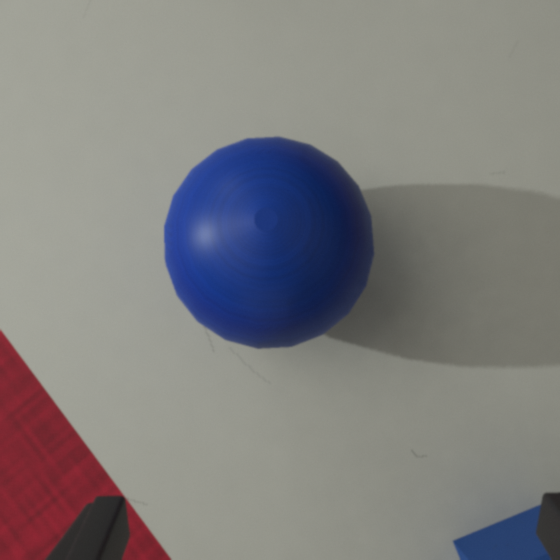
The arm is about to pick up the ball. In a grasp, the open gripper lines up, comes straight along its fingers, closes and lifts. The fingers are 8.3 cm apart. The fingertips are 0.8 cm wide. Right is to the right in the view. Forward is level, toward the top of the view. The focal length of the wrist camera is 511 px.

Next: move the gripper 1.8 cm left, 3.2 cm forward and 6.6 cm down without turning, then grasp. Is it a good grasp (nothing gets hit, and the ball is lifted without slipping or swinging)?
No.

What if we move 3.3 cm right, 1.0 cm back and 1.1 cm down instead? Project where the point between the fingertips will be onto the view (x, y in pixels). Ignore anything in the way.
(476, 544)

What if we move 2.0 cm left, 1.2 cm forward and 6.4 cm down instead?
(251, 411)
